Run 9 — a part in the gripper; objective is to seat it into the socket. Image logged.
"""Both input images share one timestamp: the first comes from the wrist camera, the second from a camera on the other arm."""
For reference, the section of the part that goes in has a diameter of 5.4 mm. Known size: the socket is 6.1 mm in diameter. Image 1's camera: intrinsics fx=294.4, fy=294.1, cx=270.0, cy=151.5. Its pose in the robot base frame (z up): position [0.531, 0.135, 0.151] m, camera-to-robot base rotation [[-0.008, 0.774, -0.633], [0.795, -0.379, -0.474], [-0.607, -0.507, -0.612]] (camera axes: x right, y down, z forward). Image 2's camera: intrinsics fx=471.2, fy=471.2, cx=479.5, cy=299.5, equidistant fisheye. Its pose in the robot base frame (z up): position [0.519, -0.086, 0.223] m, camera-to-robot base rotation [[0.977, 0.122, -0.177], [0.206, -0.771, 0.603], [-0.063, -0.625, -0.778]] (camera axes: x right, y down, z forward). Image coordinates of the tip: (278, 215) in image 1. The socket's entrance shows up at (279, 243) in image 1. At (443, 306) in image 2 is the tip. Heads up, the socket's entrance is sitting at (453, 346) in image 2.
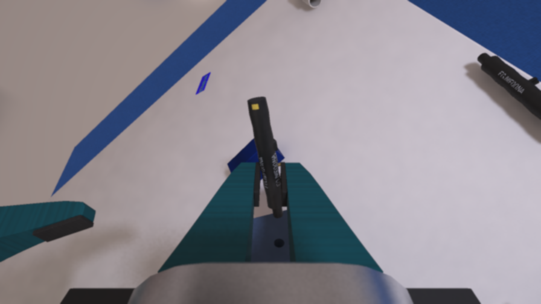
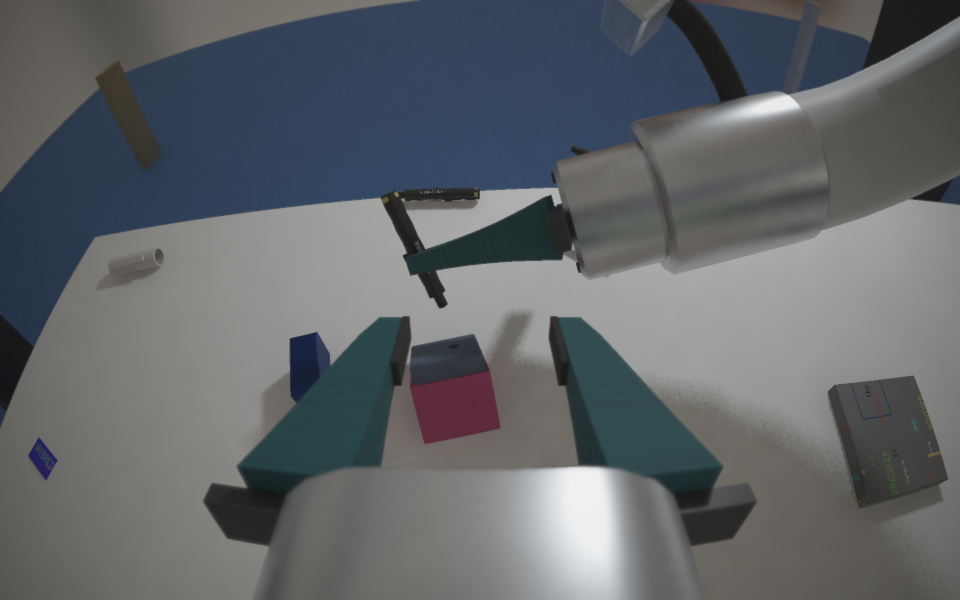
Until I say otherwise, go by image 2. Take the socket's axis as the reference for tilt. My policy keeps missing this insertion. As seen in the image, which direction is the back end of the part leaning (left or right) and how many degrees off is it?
Left, 14.5 degrees
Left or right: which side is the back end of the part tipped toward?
Left
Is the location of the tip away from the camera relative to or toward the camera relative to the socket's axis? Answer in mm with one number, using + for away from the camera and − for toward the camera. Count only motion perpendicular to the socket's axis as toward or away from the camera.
-0.3
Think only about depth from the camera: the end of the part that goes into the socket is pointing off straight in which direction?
Away from the camera
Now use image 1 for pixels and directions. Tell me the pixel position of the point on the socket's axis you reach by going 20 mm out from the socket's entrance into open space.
(279, 219)
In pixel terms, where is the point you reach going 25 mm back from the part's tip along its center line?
(270, 174)
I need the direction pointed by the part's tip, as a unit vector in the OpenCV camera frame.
[0.16, 0.90, 0.39]
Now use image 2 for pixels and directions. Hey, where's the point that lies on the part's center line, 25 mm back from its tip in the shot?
(421, 262)
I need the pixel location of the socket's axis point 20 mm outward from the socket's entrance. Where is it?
(446, 309)
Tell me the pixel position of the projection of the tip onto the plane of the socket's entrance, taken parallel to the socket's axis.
(451, 346)
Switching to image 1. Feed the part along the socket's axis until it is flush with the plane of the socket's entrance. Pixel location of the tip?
(277, 241)
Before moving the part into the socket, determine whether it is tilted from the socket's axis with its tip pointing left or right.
Right
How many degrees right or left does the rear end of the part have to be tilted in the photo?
9.6° right.
